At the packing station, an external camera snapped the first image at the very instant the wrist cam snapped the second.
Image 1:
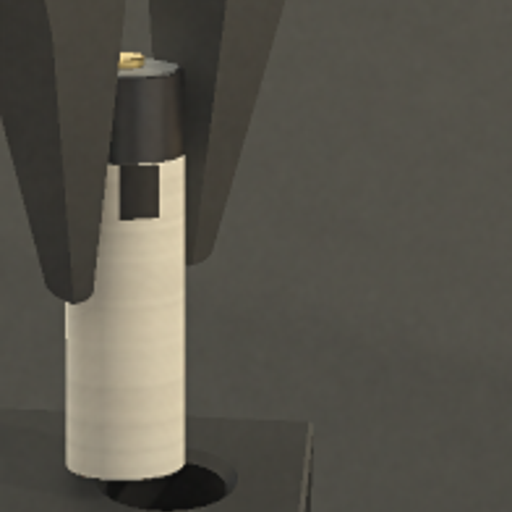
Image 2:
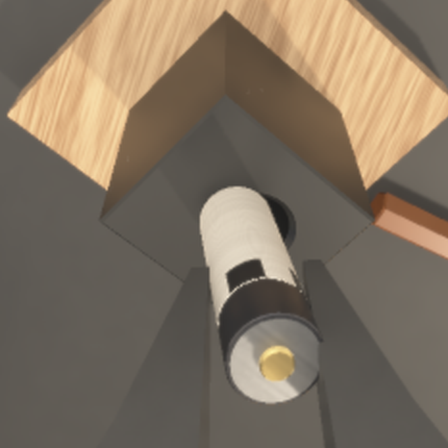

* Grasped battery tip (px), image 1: (125, 466)
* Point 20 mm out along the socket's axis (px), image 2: (257, 292)
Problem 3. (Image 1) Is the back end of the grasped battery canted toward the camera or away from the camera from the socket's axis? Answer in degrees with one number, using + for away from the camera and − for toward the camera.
11
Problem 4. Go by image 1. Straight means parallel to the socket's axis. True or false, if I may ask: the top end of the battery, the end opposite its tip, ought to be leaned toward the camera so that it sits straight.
True
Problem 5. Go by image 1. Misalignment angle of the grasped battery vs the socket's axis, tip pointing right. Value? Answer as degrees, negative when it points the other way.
1
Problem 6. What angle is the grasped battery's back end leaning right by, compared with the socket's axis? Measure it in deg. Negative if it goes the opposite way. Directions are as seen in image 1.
-1
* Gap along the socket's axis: 1.4 mm
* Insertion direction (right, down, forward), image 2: [-0.05, -0.38, 0.92]
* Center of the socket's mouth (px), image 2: (253, 230)
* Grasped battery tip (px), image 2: (235, 219)
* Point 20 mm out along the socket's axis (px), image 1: (170, 331)
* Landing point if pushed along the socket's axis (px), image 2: (235, 216)
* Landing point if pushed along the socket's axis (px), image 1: (125, 476)
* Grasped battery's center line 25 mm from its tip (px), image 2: (252, 277)
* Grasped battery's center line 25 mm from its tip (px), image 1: (125, 268)
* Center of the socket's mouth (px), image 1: (166, 478)
